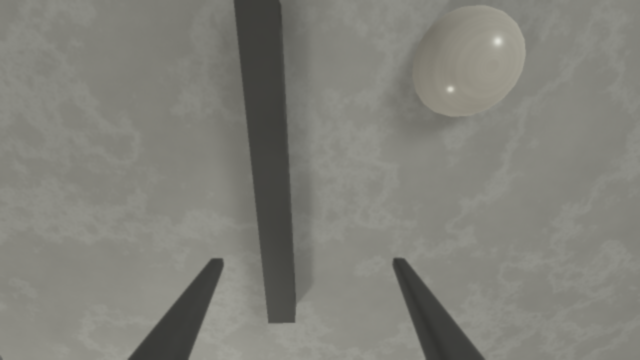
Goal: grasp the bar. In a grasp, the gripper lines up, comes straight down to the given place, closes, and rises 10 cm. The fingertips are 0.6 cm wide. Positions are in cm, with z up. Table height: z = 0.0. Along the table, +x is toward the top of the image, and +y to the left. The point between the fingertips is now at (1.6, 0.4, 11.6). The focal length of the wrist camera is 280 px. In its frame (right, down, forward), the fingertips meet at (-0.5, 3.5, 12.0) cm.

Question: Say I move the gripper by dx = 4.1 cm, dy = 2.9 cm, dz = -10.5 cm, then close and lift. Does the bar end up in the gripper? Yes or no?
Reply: Yes

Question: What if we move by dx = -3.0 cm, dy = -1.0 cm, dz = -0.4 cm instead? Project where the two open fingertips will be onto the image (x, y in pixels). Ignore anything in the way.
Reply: (255, 307) and (404, 306)

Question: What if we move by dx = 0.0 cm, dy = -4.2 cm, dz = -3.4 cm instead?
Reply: (320, 218) and (451, 218)

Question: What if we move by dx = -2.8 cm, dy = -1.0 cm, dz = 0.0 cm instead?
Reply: (254, 309) and (408, 308)

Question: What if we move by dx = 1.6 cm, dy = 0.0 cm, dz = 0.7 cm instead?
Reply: (212, 241) and (401, 241)

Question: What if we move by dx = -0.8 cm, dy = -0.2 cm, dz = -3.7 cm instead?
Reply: (248, 230) and (377, 230)

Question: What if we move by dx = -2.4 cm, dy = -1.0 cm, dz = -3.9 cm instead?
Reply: (265, 250) and (387, 250)

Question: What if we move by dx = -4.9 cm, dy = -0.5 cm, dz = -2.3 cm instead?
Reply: (255, 304) and (380, 303)
